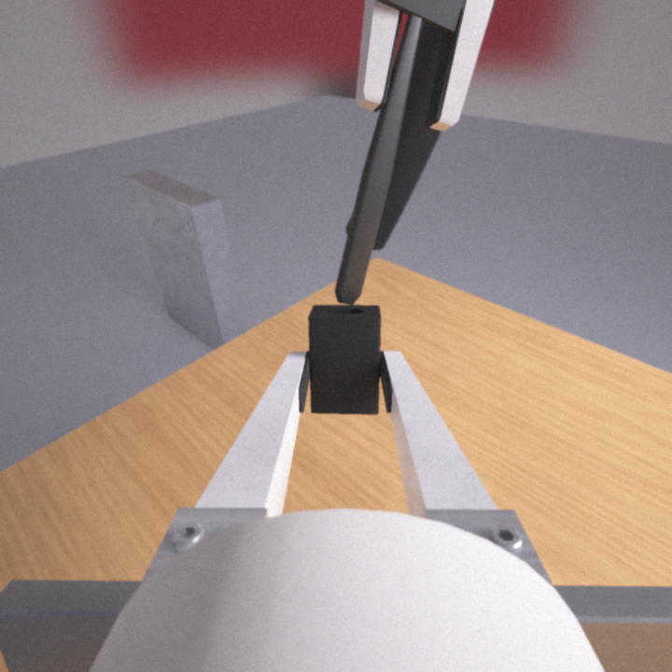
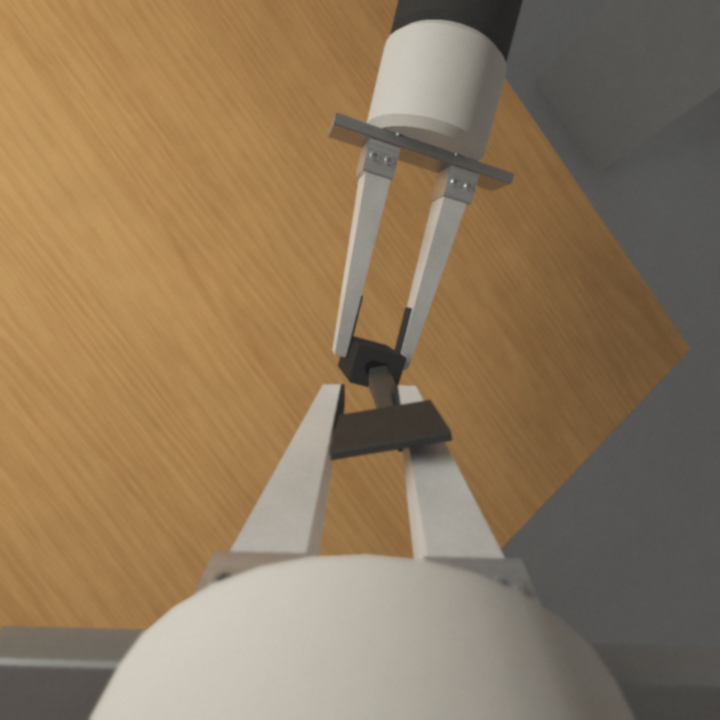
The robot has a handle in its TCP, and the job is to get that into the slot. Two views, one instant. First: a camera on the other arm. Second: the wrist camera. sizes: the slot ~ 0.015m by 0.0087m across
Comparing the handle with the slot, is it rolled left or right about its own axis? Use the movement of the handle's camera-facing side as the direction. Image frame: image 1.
right
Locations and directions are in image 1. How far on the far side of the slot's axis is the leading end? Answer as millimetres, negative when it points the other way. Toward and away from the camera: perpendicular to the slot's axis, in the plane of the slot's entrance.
0
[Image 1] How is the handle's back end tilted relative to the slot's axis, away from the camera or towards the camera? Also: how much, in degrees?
2° towards
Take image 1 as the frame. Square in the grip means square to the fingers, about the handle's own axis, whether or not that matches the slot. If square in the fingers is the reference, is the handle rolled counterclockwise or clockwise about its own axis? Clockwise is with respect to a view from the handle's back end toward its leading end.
counterclockwise
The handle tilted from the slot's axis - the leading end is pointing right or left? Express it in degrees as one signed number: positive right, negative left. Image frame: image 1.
-13
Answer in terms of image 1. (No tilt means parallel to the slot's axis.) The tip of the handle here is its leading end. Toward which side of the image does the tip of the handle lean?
Left
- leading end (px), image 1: (345, 302)
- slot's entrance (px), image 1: (345, 311)
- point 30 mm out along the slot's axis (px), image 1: (345, 234)
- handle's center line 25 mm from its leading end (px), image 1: (360, 240)
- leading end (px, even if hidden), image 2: (379, 370)
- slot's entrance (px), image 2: (377, 369)
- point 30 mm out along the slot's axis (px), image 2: (392, 382)
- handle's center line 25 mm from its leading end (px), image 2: (380, 377)
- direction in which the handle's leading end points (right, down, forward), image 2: [0.02, -0.11, 0.99]
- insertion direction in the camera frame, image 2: [-0.20, -0.19, 0.96]
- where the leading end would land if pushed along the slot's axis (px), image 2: (378, 369)
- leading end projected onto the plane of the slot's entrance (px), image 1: (345, 311)
